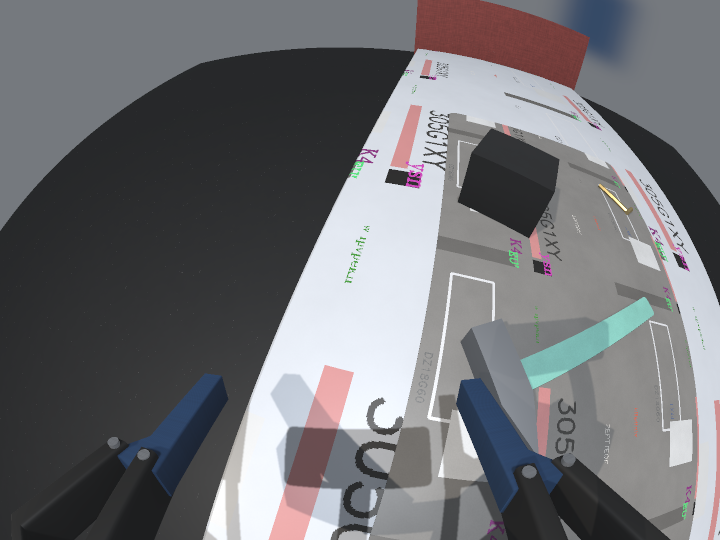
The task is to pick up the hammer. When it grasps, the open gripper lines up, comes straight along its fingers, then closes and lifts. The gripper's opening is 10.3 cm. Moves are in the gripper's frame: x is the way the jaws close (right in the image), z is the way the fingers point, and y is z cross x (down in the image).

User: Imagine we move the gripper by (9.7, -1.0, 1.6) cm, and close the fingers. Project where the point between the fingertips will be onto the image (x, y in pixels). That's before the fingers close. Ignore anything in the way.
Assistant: (533, 347)

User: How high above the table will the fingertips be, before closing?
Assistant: 3.3 cm

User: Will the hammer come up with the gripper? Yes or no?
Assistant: No

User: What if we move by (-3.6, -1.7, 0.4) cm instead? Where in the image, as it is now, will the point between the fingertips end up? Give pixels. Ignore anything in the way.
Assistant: (252, 355)

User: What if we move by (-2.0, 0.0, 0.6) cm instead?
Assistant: (295, 387)

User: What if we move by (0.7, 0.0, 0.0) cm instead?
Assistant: (355, 397)

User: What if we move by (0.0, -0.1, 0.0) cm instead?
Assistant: (338, 396)

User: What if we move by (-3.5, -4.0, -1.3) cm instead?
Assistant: (229, 321)

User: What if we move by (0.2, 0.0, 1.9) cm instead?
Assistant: (345, 372)
